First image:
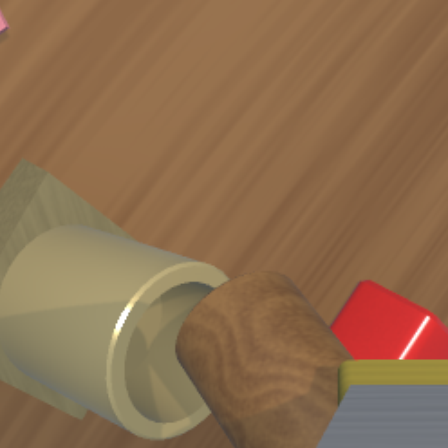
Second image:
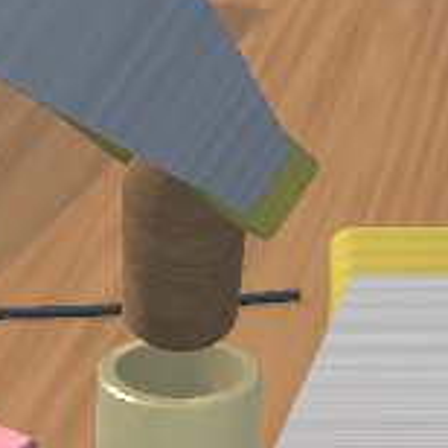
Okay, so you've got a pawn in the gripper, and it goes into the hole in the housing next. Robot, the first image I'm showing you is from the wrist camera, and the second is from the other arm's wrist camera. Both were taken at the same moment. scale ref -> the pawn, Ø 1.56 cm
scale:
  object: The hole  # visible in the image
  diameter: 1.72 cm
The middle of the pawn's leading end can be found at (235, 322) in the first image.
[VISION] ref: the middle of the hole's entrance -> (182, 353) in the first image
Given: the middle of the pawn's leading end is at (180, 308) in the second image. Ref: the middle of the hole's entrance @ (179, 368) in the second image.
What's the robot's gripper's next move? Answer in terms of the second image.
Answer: Swing the pawn's back end 27 degrees further from the camera, pivoting on its leading end. Move the pawn 5.6 mm nearer to the camera. Then push it straight in.
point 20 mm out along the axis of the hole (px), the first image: (312, 409)
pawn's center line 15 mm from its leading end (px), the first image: (305, 419)
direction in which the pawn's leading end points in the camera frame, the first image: [-0.53, -0.73, 0.43]
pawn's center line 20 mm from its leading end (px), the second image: (185, 206)
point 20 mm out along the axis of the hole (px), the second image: (183, 227)
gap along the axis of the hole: 6.2 mm
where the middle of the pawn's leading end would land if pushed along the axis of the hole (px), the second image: (179, 350)
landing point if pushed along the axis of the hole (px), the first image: (198, 308)

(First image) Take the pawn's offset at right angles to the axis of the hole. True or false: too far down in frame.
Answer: False
